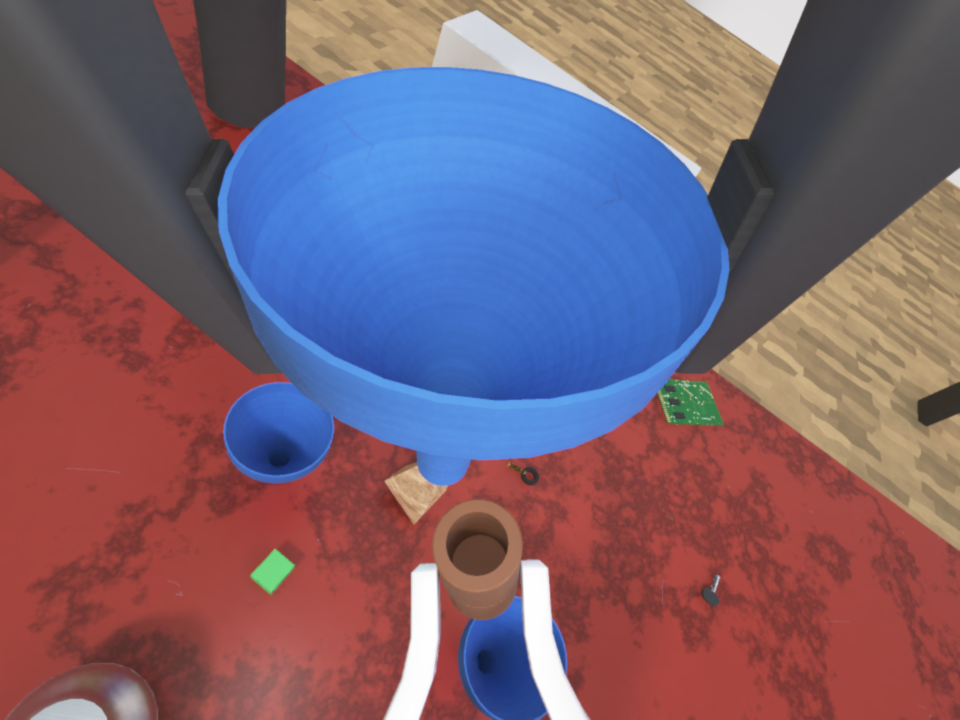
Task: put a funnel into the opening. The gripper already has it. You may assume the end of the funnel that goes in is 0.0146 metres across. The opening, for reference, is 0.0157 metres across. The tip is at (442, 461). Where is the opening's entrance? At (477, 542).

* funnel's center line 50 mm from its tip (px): (465, 322)
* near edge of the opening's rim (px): (483, 575)
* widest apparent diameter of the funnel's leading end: 51 px
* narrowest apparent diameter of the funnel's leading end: 48 px
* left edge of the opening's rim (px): (446, 549)
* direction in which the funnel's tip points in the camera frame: [-0.12, 0.57, 0.81]
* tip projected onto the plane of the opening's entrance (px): (450, 497)
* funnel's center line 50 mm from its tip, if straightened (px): (412, 322)
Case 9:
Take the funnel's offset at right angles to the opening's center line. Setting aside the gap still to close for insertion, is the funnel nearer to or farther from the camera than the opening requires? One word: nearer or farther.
farther
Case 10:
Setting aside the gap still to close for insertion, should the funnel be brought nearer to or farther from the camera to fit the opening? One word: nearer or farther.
nearer
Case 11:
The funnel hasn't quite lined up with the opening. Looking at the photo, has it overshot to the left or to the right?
It has overshot to the left.
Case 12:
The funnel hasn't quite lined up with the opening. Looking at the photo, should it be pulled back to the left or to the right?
It should be pulled back to the right.
